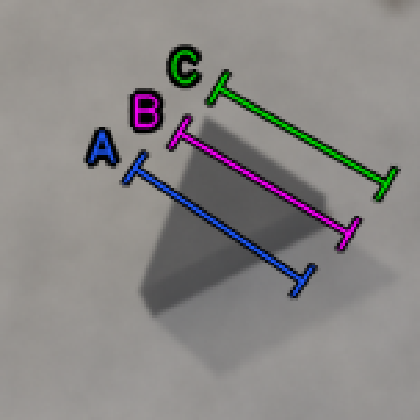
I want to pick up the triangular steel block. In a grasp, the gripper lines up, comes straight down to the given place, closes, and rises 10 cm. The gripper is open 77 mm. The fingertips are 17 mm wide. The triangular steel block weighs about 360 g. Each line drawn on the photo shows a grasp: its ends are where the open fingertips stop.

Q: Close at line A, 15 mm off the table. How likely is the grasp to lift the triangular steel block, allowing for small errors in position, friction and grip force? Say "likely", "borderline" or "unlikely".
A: likely
